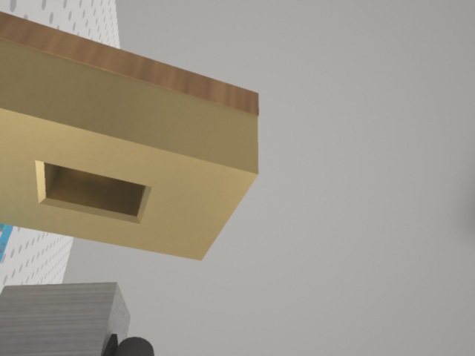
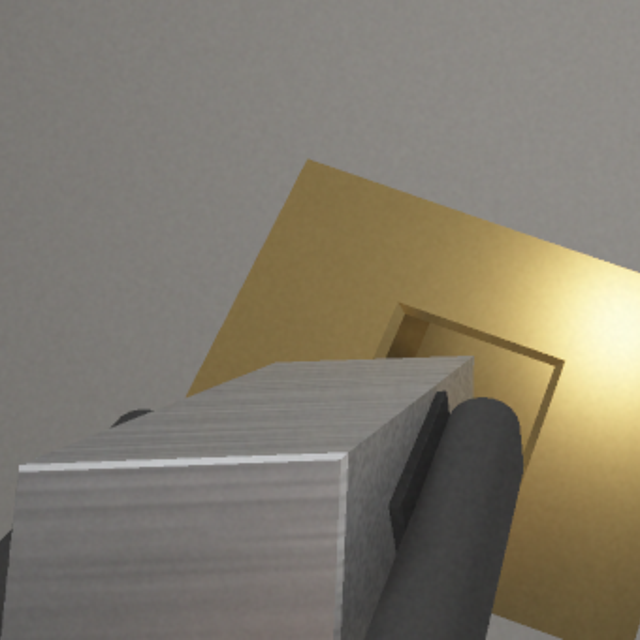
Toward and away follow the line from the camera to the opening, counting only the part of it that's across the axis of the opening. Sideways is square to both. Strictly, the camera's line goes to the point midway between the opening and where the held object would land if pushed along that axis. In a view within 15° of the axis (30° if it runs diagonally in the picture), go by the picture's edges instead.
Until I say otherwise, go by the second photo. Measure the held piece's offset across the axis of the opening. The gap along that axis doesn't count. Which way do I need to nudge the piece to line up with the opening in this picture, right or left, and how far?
Right, 3.8 mm
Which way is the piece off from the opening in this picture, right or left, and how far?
Left, 3.8 mm
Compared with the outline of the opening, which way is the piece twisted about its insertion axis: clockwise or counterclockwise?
It's twisted counterclockwise.
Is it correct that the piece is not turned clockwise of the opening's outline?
Yes
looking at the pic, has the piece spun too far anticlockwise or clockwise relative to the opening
anticlockwise
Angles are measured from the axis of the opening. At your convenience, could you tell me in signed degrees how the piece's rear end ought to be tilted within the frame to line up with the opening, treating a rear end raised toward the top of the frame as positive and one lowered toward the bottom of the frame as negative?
+9°
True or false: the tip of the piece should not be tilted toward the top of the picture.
True
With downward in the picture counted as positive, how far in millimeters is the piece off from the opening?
+0.9 mm
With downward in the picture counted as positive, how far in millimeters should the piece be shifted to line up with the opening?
-0.9 mm
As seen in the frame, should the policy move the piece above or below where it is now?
Above
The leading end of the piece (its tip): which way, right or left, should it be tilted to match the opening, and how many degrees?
Left, 3°
